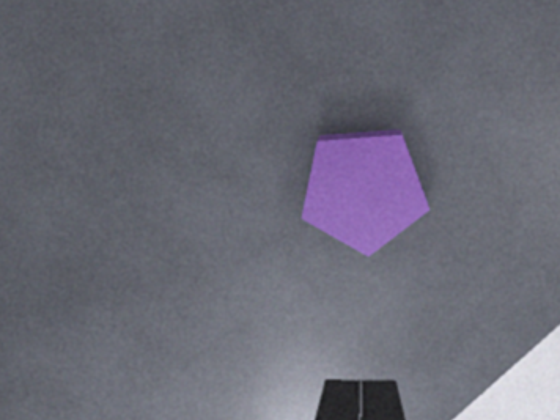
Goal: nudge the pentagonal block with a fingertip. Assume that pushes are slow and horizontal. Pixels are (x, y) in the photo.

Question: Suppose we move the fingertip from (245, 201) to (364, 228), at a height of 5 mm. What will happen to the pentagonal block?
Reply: It slides, and turns counterclockwise by about 45° (seen from above).
